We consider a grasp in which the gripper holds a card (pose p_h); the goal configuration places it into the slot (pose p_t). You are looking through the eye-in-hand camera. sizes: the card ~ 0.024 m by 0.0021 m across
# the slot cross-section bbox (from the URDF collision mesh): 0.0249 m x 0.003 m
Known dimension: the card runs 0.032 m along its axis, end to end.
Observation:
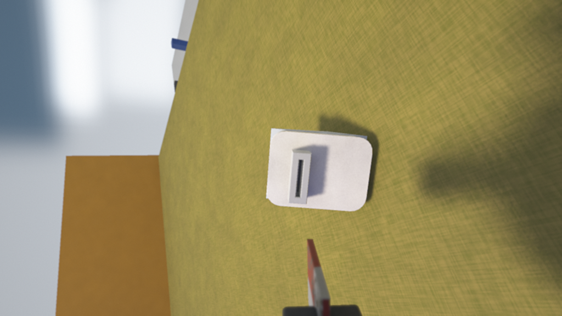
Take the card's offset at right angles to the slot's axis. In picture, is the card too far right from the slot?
No
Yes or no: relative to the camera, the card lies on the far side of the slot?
Yes
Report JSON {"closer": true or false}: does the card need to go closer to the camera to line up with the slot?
{"closer": true}
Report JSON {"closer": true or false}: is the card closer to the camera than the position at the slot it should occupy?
{"closer": false}
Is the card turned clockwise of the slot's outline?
No.
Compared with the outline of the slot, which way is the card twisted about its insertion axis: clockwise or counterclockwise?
It's twisted counterclockwise.
